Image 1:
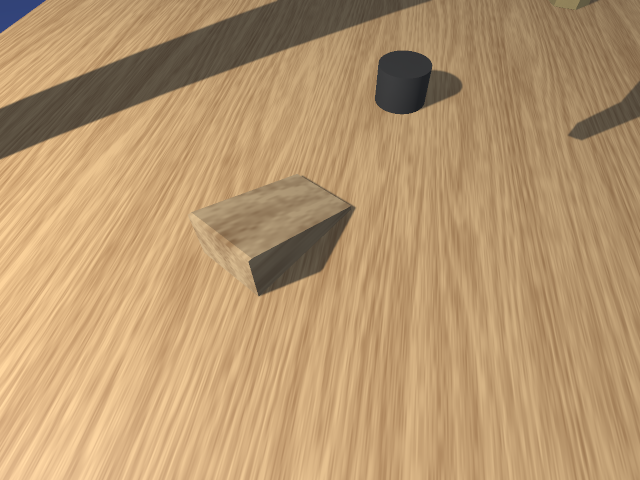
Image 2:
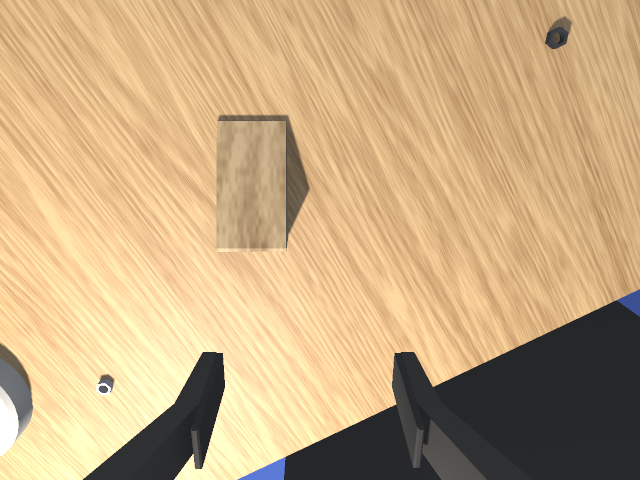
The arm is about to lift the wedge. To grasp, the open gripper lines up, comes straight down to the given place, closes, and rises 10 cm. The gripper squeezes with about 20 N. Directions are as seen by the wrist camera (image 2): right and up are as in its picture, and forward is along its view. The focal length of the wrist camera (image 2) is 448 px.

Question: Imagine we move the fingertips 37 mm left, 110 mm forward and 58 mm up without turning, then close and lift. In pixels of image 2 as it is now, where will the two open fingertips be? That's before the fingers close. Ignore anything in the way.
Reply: (199, 204) and (292, 205)

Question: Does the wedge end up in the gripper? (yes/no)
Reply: no

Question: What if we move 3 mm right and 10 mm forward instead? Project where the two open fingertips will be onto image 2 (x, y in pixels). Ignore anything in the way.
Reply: (240, 361) and (398, 361)
